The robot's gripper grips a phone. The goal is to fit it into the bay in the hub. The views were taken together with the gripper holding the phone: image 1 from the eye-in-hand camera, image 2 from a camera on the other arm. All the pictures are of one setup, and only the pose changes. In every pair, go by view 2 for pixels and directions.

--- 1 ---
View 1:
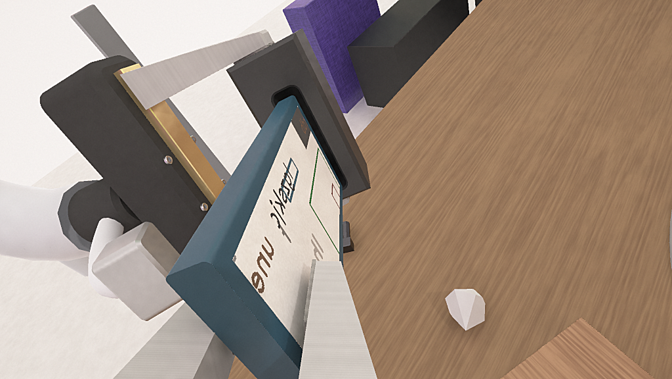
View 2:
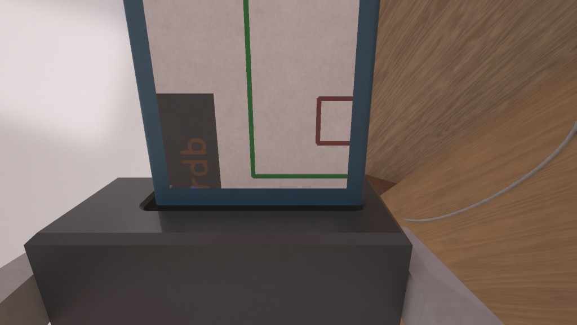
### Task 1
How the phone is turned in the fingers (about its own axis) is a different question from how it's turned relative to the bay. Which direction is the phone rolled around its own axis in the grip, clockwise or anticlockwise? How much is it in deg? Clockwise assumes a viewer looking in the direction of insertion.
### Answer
25° anticlockwise
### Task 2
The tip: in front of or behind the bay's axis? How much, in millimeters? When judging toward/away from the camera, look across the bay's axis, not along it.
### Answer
1 mm in front
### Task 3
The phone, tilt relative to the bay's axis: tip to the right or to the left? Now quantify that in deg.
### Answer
0°
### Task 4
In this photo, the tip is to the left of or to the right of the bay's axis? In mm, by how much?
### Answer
2 mm right
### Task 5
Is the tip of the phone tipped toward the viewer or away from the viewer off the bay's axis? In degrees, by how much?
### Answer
0°
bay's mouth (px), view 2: (255, 197)

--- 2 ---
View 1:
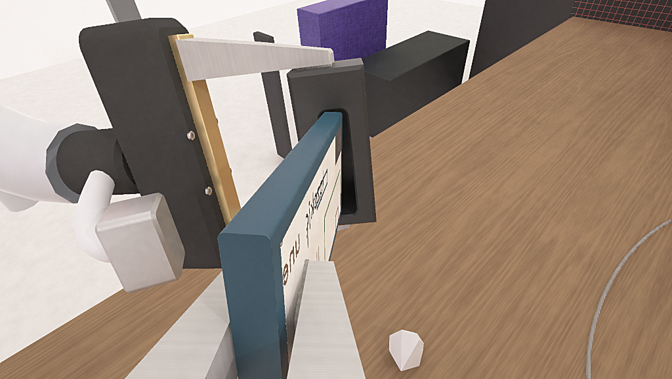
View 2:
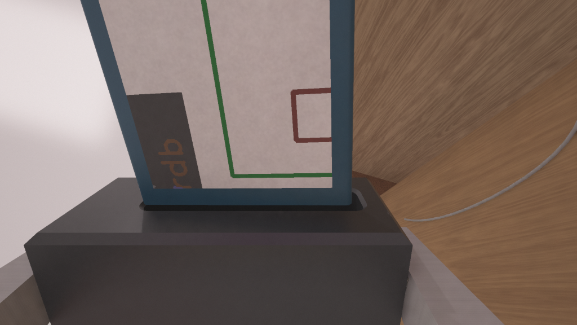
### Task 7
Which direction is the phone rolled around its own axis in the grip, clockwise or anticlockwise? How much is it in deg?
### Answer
0°
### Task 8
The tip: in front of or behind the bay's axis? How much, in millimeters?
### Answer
3 mm in front
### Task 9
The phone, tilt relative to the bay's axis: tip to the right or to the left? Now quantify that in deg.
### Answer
5° right
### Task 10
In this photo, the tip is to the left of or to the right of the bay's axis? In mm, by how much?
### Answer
2 mm left
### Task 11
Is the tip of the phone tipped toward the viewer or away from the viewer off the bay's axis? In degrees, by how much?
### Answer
4° away
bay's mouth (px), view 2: (255, 197)

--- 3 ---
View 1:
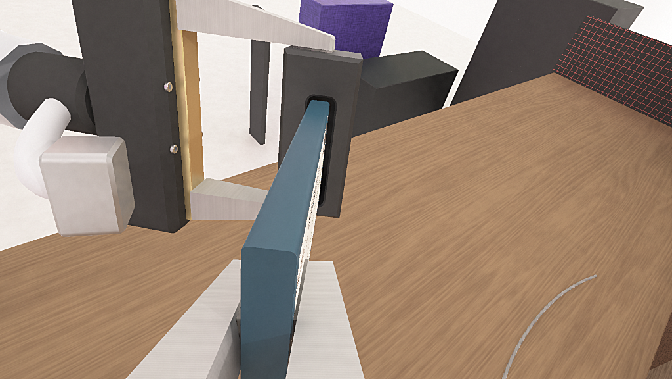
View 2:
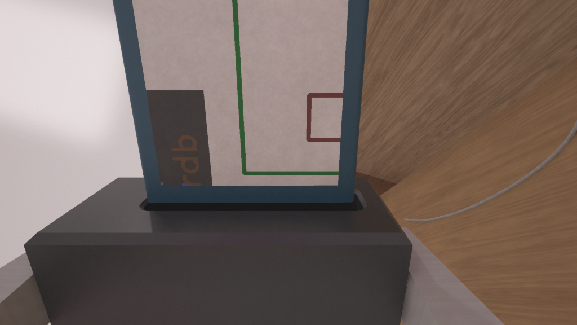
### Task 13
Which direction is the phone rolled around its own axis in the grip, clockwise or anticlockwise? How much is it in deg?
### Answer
7° clockwise
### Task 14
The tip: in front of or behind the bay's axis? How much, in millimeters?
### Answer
1 mm in front
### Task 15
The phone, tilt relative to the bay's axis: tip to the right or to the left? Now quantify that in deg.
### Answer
0°
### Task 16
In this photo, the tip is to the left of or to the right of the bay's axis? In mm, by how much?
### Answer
1 mm left
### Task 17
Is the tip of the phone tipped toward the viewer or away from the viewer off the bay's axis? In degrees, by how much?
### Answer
0°
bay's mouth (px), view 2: (255, 197)

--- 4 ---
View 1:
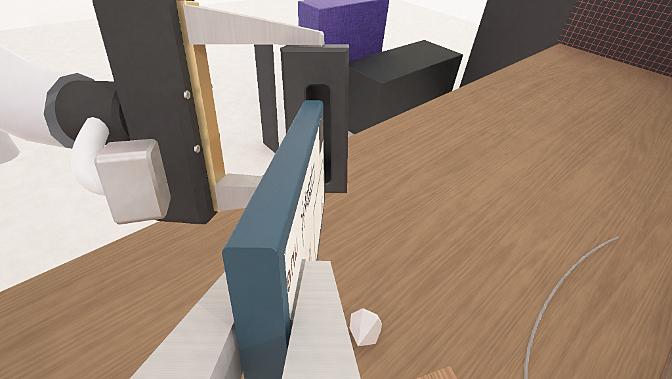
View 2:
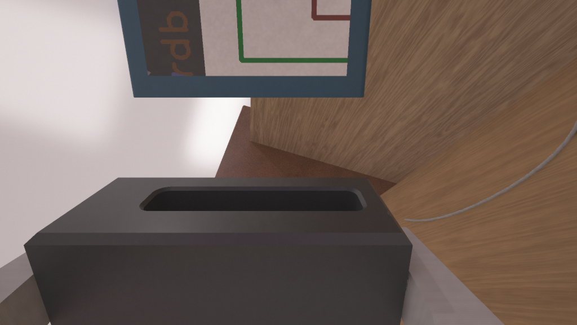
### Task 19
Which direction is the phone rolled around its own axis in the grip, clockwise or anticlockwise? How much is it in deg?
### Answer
0°
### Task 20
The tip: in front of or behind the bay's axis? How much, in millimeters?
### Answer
0 mm
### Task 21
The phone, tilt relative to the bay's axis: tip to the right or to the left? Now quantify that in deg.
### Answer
0°
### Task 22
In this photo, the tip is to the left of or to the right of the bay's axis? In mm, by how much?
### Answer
0 mm
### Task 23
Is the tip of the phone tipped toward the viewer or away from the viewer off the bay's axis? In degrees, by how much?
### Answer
0°
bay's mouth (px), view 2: (255, 197)
